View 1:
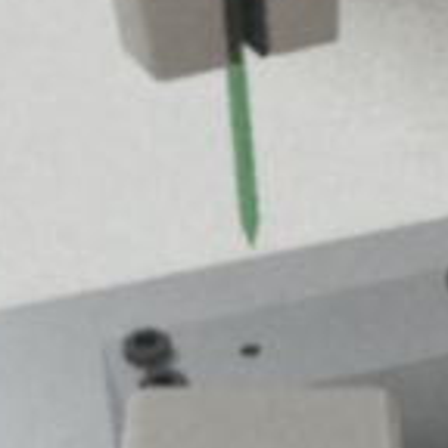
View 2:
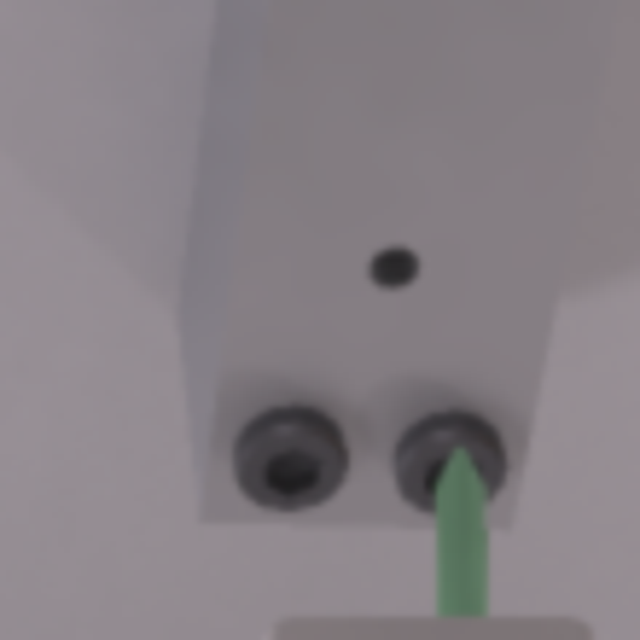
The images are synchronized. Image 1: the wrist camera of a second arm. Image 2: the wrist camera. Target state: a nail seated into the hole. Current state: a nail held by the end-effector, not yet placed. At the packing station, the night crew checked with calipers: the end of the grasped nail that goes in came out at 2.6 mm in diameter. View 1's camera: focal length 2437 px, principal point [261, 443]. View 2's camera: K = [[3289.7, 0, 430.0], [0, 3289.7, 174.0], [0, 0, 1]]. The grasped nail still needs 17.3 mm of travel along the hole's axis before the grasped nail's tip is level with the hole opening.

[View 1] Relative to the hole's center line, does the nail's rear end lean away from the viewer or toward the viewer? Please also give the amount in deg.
8 degrees away
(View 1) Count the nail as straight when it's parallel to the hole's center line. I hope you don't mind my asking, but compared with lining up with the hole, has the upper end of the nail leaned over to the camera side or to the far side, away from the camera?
Far side
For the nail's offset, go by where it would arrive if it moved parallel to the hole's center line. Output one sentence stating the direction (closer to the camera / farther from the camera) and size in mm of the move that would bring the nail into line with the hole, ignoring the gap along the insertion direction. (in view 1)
Move it 0.9 mm farther from the camera.
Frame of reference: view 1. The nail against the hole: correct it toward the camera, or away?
away
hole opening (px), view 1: [250, 350]
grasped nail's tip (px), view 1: [252, 247]
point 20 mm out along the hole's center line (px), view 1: [240, 227]
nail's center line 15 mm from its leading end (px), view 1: [242, 142]
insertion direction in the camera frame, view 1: [0.06, 0.77, 0.64]
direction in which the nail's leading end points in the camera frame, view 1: [0.08, 0.84, 0.53]
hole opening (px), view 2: [394, 268]
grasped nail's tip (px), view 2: [460, 449]
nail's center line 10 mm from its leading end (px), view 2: [461, 573]
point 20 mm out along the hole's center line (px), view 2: [441, 498]
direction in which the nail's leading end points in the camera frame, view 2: [0.00, -0.53, 0.85]
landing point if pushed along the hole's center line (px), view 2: [418, 253]
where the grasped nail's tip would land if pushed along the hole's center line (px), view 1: [260, 354]
